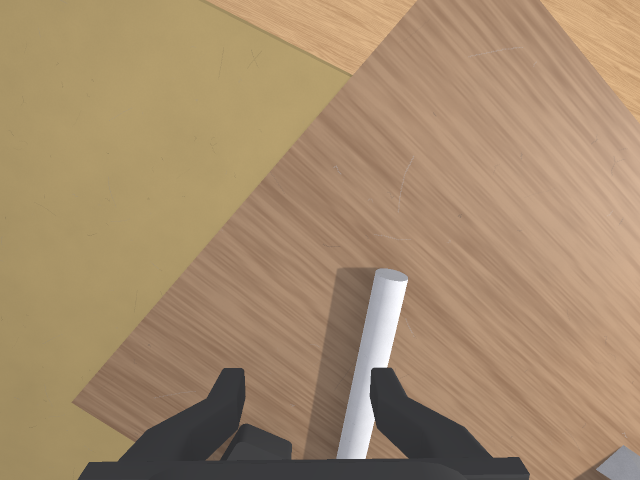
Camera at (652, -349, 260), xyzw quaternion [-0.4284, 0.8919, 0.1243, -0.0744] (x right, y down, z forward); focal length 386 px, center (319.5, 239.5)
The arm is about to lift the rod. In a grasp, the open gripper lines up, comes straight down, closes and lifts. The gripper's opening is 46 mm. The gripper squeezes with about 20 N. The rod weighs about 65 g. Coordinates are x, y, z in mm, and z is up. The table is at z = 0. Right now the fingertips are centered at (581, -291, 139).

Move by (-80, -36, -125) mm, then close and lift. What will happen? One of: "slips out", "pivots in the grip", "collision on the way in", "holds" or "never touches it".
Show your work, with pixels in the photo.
Open fingertips: (386, 317) and (450, 317)
Their height above the table: 14 mm
Way in: a finger hits the rod at (383, 332).
Answer: collision on the way in

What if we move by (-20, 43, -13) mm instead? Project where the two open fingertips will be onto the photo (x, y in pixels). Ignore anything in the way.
(204, 449) and (312, 448)

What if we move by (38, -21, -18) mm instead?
(228, 256) and (349, 257)
